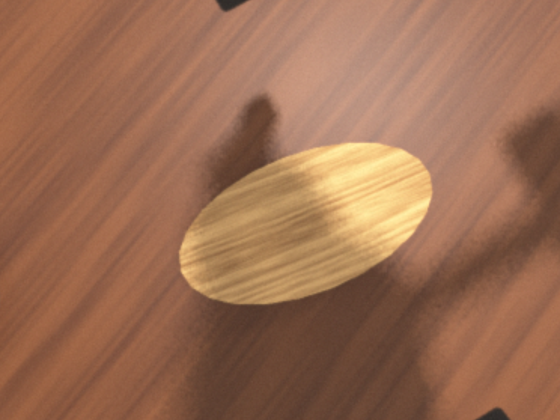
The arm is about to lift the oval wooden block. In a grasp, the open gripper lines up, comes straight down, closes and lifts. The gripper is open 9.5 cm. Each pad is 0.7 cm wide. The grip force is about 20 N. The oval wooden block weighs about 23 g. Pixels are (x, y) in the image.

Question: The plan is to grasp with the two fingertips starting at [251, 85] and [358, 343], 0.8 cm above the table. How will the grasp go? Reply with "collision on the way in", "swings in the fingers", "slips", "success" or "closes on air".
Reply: success
